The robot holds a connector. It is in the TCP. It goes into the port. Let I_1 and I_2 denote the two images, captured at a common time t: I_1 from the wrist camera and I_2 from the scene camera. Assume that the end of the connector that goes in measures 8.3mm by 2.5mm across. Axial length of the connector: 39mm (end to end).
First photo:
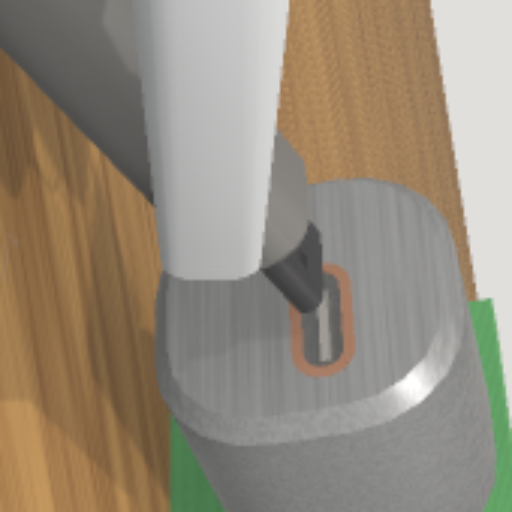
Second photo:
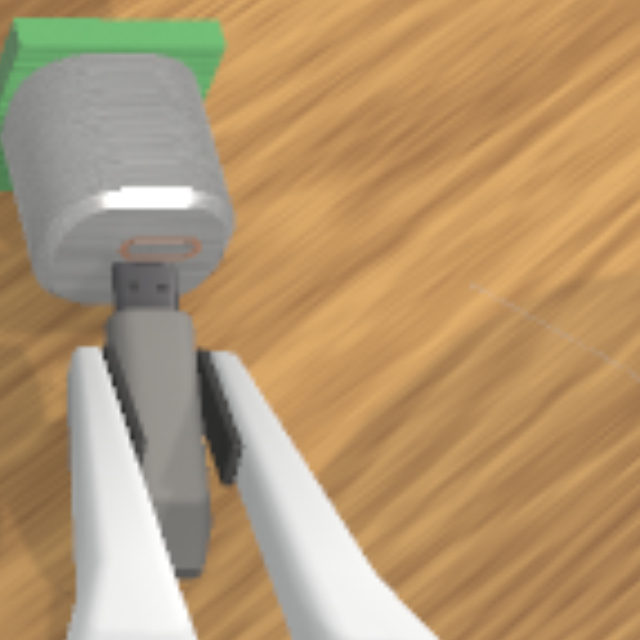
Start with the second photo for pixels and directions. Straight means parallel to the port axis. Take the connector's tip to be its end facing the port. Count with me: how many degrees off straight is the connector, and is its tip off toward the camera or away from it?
15 degrees, toward the camera.
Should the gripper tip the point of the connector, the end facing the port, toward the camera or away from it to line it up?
Away from it
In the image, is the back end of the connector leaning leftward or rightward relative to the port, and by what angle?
Leftward, 9°
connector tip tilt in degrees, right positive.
9
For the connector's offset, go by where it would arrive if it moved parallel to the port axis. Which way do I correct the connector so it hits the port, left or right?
right
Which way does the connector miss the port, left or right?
left
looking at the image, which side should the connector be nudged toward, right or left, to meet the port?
right
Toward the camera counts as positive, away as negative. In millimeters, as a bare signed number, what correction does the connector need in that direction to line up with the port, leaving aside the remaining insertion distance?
-0.8
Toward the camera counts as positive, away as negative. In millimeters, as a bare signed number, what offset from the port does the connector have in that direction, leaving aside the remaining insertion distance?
0.8
